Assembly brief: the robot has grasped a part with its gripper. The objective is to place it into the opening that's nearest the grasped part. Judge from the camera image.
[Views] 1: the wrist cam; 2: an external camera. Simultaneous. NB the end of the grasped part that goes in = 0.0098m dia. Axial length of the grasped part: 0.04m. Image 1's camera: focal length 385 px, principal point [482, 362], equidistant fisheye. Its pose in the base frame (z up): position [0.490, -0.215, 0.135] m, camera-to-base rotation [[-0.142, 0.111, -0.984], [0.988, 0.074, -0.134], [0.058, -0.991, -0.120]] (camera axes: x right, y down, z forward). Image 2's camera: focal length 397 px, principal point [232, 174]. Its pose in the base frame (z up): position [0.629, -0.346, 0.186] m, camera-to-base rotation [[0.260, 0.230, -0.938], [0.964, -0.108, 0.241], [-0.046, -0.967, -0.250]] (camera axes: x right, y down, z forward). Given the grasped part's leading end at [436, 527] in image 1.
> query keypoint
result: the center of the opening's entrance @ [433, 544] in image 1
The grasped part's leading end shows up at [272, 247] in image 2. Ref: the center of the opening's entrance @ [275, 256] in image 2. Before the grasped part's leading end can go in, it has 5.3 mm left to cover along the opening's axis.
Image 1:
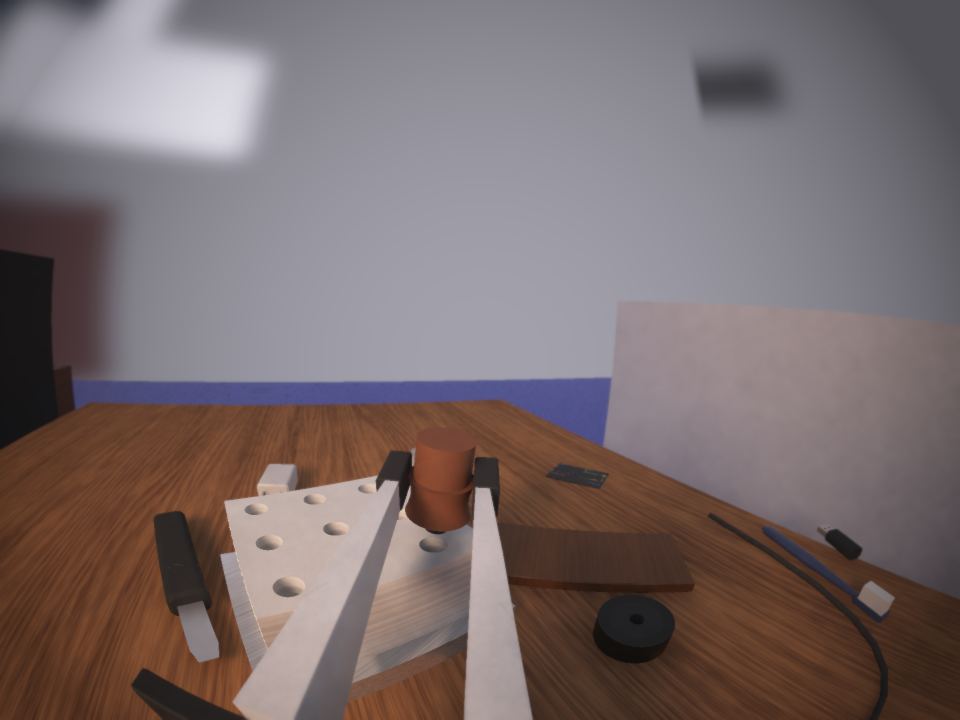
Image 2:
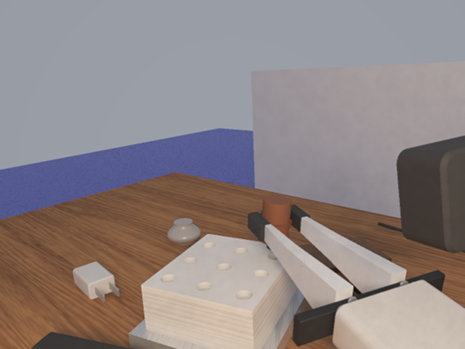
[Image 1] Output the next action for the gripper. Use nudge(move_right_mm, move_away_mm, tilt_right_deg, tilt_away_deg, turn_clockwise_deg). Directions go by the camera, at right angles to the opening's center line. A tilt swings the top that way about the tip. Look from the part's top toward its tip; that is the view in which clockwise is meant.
nudge(-1.0, -4.8, -4, 5, 0)
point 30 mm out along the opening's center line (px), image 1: [434, 477]
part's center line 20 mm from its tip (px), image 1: [441, 485]
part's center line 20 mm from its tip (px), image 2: [274, 223]
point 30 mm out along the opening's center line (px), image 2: [274, 219]
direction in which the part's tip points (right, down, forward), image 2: [-0.06, 0.96, 0.28]
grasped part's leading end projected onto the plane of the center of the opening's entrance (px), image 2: [272, 253]
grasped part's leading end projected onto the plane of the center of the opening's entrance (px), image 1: [435, 538]
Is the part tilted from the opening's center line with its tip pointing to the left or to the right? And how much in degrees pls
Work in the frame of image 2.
left, 7 degrees
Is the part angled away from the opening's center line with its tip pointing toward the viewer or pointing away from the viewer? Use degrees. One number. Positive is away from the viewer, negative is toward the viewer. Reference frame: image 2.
+2
